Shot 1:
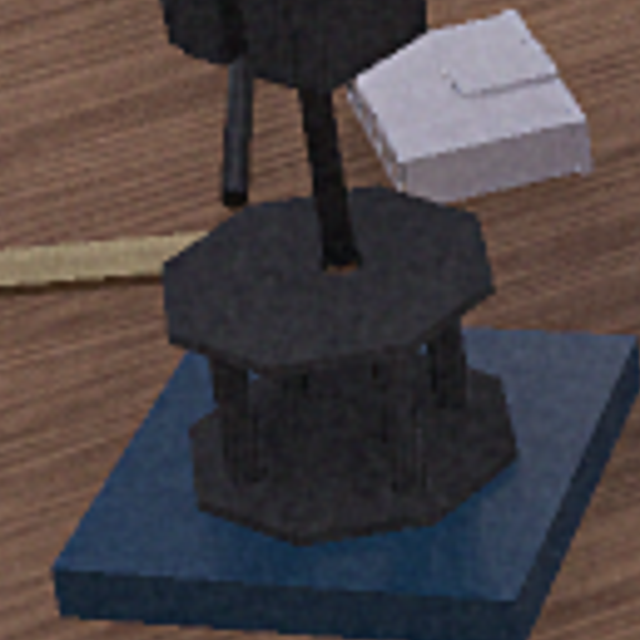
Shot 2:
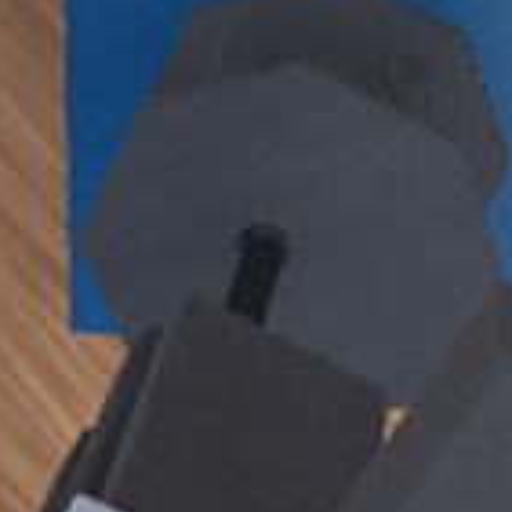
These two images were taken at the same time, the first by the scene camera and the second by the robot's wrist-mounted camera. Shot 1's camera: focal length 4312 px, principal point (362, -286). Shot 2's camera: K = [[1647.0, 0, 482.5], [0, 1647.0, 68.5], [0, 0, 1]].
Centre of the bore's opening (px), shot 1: (341, 262)
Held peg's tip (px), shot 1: (340, 261)
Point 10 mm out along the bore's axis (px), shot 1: (330, 195)
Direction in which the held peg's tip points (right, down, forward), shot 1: [0.13, 0.91, 0.38]
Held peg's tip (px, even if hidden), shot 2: (264, 249)
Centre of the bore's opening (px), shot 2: (264, 248)
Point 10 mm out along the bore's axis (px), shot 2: (248, 300)
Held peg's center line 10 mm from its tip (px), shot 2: (248, 301)
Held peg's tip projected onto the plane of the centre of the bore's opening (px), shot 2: (264, 248)
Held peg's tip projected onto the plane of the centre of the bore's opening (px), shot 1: (341, 262)
